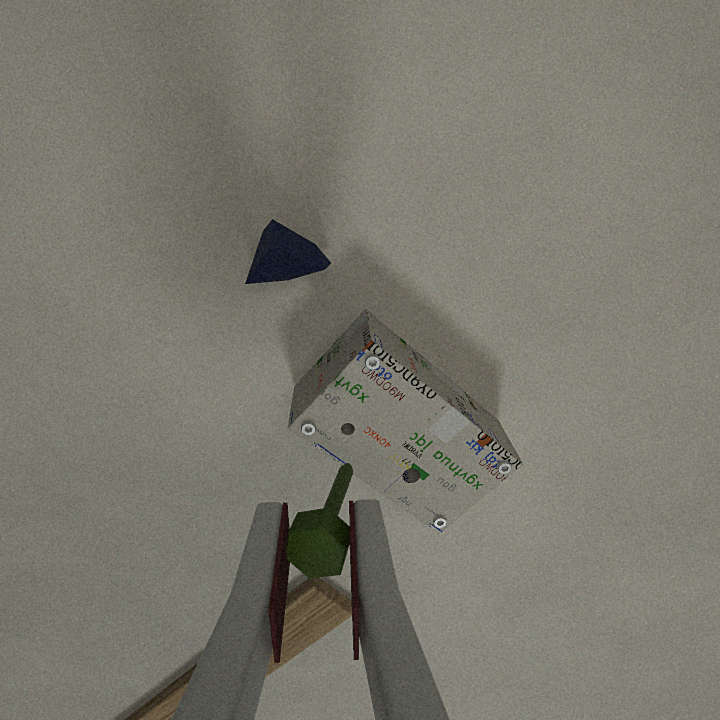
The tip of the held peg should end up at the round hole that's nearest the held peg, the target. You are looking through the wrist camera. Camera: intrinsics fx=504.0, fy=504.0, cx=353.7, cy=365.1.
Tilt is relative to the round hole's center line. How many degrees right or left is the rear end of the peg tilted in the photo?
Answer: 13° left.
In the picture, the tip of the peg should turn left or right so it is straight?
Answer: left
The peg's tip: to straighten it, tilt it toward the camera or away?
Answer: Toward, by 3°.
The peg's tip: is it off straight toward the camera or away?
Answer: Away, by 3°.
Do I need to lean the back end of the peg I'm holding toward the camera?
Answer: No.
